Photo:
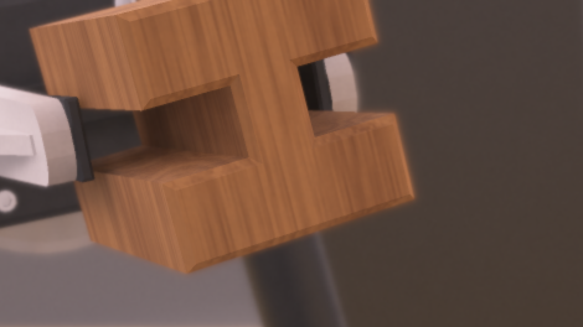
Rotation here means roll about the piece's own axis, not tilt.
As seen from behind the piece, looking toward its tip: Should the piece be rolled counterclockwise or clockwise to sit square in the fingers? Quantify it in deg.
counterclockwise, 4°
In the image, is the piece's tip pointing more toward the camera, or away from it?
toward
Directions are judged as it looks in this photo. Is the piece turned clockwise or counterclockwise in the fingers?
counterclockwise
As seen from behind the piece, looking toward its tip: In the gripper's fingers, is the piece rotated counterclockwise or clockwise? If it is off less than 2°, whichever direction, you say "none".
clockwise
